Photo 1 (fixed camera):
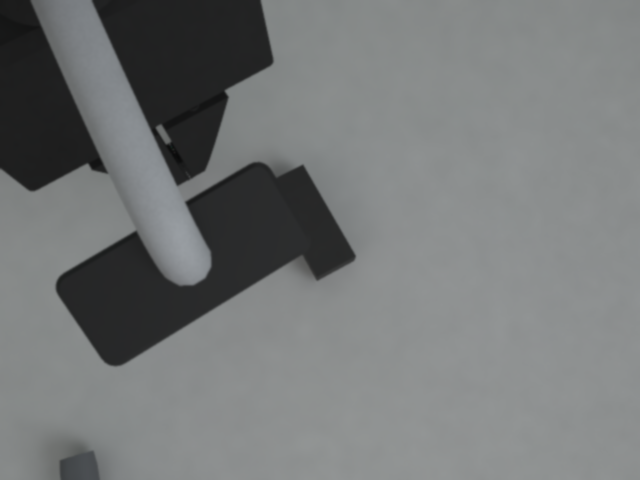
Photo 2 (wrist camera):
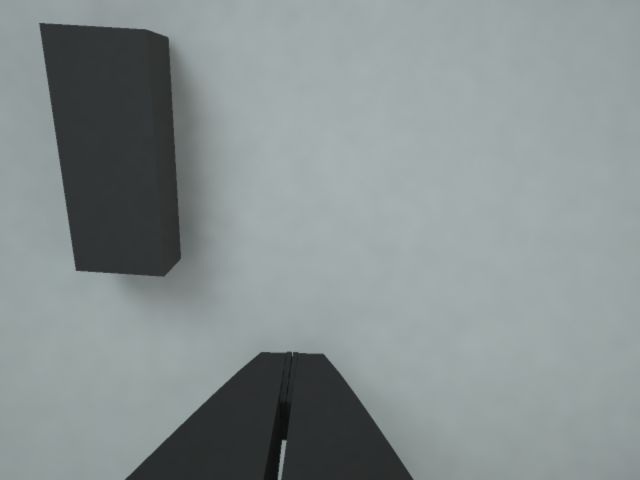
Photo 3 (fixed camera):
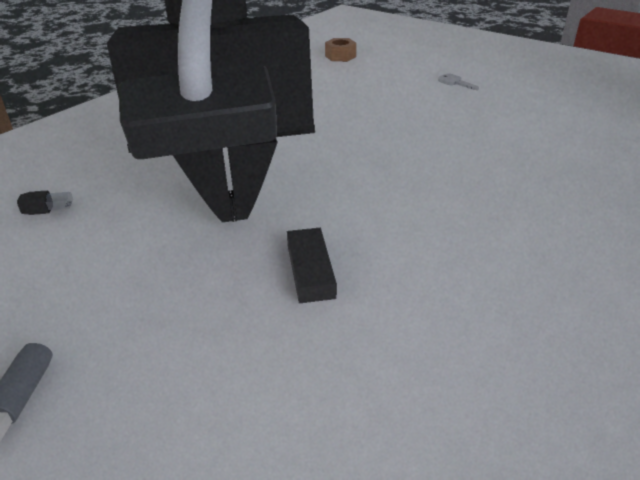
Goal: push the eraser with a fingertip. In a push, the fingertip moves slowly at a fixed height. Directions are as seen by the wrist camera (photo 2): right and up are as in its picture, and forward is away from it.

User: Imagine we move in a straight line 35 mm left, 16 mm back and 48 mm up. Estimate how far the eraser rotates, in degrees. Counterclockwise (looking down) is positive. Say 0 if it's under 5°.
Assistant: -23
